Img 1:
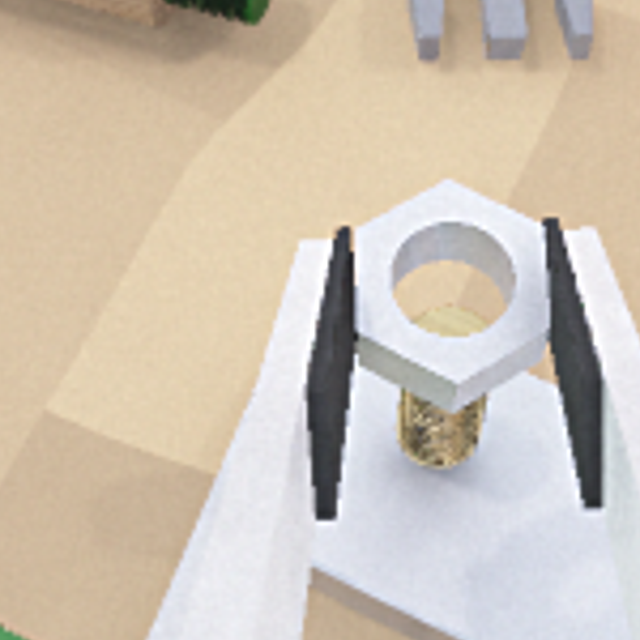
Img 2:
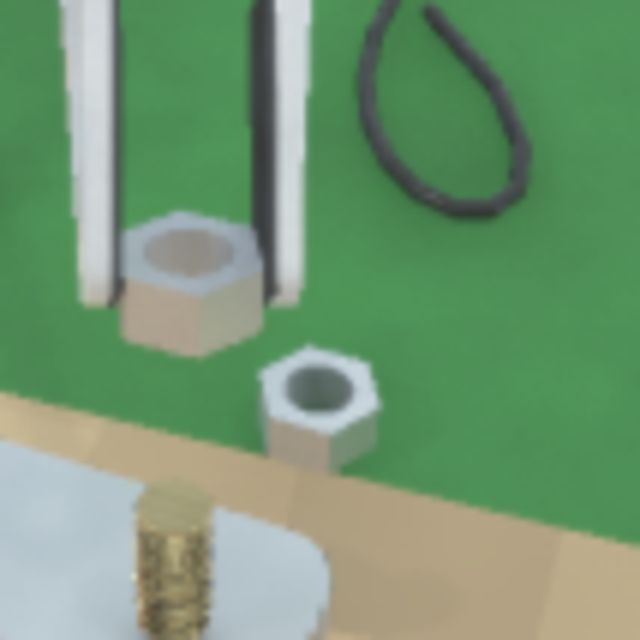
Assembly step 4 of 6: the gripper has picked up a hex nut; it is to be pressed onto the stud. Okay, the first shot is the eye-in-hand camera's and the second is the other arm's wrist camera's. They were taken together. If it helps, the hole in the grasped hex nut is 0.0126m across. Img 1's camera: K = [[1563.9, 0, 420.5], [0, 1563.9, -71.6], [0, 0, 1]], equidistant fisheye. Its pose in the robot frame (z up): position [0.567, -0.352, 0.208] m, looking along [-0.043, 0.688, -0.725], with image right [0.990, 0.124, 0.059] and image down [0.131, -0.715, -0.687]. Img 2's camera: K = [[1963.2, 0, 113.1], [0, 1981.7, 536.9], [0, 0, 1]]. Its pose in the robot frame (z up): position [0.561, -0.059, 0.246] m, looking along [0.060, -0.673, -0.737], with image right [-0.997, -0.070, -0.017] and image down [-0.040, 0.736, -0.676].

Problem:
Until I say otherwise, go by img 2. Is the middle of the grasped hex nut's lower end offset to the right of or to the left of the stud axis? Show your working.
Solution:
Leading end at (187, 315), stud at (174, 505)
Gap along the axis ≈ 26.8 mm
Pushed straight on, it lands at (185, 451)
Its miss has a component of 10.9 px to the right
Scale that way ≈ 6.71 px/mm
Offset = 10.9 / 6.71 = 1.6 mm
So: right
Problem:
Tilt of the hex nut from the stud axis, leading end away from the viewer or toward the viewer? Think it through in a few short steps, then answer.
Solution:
Leading end at (187, 315)
10 mm back along its center line: (189, 253)
If it were straight, that would be at (188, 259)
The difference has a component of 6.7 px away from the viewer
At about 4.71 px/mm, that's 6.7 / 4.71 = 1.4 mm
Its rear end leans asin(1.4 / 10) = 8° that way, so its leading end points toward the viewer
So: toward
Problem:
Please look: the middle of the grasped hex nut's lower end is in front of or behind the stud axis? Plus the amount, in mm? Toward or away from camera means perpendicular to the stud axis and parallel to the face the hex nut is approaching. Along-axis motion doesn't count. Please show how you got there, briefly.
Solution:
Img 2: leading end at (187, 315), stud at (174, 505)
Img 1: leading end at (447, 315), stud at (451, 344)
Let g be the gap along the axis, d the offset away from img 2's camera, and s the offset to the right in img 2
s ≈ 1.6 mm
In img 2 it looks 26.5 mm out along the axis: 0.69 g + 0.73 d = 26.5
In img 1 it looks 3.0 mm out along the axis: 0.48 g - 0.88 d - 0.06 s = 3.0
Solving: g = 26.7 mm, d = 11.1 mm
So: 11.1 mm behind
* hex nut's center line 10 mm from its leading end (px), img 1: (452, 279)
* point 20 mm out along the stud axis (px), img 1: (464, 261)
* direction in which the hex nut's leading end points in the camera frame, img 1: [-0.04, 0.58, 0.82]
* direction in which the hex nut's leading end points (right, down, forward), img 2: [0.00, 0.77, 0.63]
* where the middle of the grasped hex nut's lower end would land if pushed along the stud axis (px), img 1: (431, 423)
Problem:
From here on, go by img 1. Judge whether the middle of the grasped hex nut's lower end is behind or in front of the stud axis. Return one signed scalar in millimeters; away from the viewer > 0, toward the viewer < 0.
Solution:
-11.2
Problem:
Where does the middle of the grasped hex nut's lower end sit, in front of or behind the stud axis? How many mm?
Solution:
11.2 mm in front
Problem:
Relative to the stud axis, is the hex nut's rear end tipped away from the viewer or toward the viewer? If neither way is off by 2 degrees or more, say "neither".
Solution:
toward
